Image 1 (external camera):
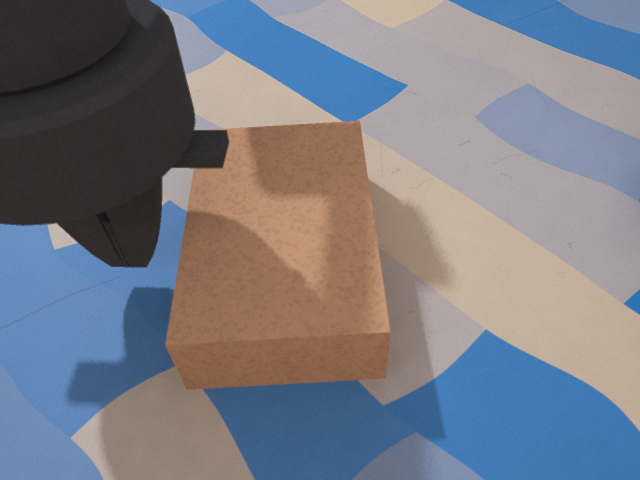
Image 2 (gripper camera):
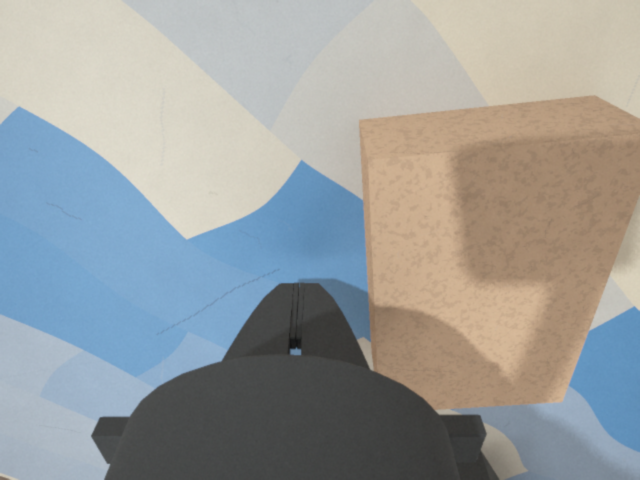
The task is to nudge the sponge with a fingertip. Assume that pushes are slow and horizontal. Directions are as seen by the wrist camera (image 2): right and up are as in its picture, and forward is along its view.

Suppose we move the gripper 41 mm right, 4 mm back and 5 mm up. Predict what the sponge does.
It slides along with almost no turn.
